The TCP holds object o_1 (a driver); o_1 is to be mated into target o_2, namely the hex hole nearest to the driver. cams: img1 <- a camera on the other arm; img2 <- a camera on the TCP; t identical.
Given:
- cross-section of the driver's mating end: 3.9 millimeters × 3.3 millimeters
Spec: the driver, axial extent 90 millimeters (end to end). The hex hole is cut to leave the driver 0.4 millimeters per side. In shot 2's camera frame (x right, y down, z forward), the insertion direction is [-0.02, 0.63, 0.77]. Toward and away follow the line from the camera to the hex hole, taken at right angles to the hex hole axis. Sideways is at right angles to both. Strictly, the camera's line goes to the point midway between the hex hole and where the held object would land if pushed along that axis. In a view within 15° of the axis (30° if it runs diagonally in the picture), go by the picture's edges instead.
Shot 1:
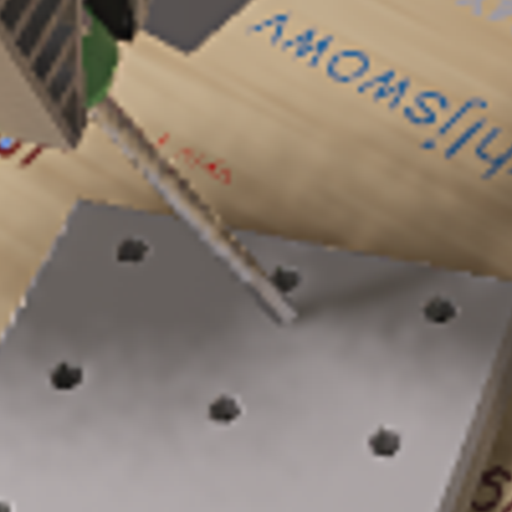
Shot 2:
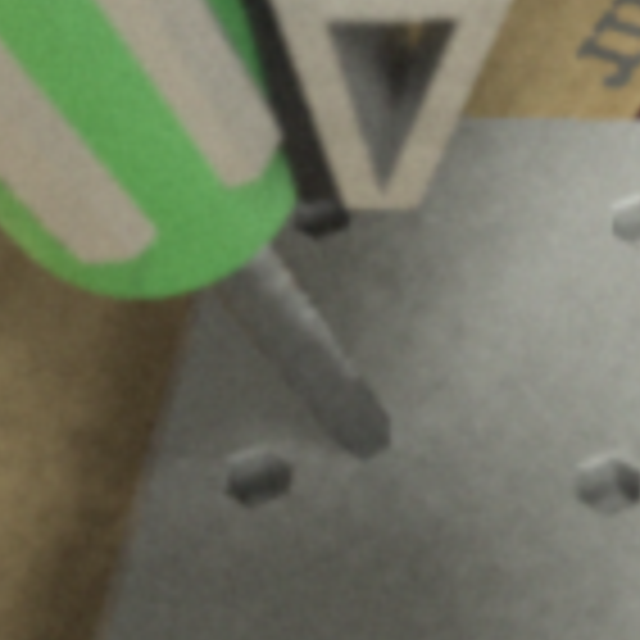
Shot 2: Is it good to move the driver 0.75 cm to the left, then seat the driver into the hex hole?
No. Swing the driver's back end 7° to the right and 22° further from the camera, pivoting on its tip. Then make that move, and slide it straight in.
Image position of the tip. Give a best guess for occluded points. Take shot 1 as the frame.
(286, 315)
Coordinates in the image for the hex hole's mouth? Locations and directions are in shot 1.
(284, 278)
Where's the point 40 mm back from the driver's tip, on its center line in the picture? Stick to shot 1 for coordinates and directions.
(127, 135)
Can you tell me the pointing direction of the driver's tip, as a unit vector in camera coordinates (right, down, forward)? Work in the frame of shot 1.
[0.43, 0.64, 0.63]
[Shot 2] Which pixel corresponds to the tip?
(365, 434)
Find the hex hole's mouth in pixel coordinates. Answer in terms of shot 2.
(257, 475)
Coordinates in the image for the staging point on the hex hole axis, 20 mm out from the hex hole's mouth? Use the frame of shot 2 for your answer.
(188, 276)
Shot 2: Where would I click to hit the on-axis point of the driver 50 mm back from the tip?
(163, 166)
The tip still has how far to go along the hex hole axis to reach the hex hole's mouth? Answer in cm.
0.08 cm
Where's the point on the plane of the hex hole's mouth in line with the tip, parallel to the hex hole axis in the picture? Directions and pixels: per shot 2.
(367, 441)
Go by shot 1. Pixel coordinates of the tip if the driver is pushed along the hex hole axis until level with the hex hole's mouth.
(286, 319)
